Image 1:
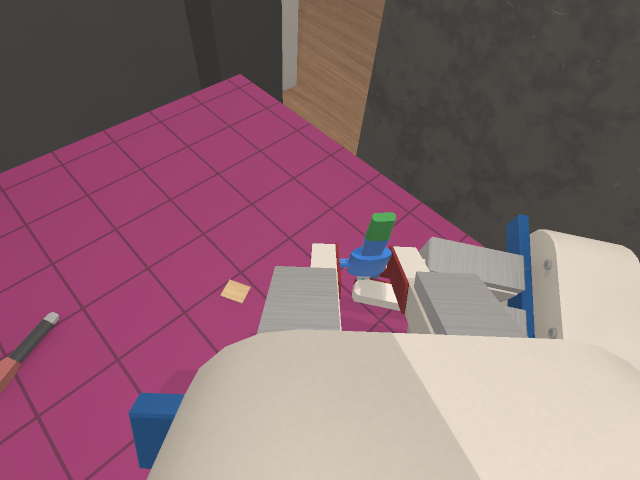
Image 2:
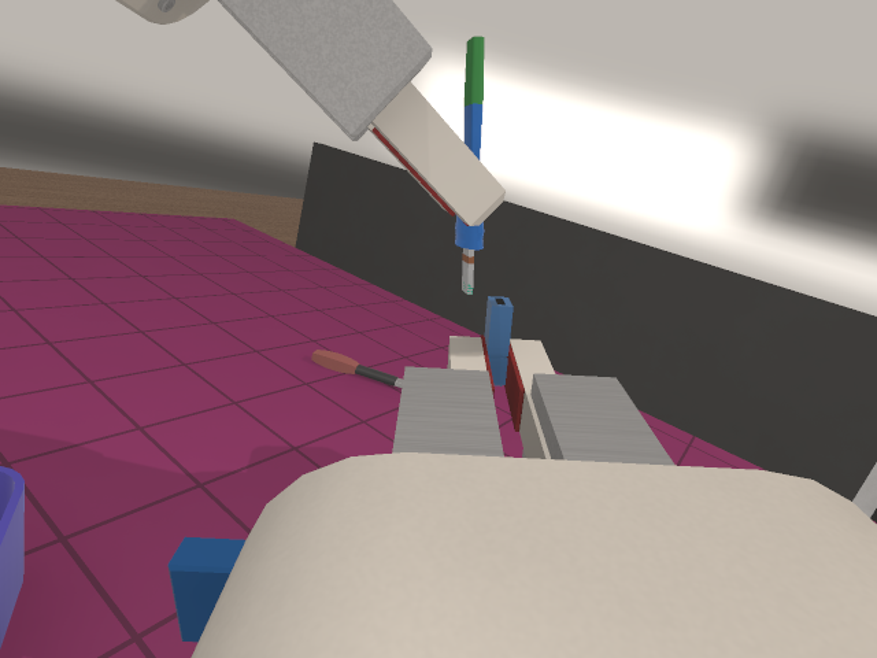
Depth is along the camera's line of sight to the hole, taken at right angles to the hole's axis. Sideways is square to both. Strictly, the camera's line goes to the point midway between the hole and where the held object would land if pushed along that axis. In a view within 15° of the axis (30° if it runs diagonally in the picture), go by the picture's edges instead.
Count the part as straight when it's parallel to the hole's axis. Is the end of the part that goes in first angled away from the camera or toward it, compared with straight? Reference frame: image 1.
away
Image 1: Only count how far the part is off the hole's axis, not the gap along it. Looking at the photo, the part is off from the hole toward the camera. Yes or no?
Yes
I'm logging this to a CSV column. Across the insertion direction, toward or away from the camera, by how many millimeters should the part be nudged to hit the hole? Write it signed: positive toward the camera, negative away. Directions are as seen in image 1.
-9.7
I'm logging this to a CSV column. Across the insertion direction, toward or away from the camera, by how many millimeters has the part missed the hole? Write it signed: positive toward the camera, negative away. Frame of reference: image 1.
9.7
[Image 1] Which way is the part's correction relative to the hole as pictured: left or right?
Right
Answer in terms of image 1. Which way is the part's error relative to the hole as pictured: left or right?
Left
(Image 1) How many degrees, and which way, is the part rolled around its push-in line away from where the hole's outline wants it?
12.4° counterclockwise.
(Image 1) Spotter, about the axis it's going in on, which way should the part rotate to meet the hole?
Clockwise
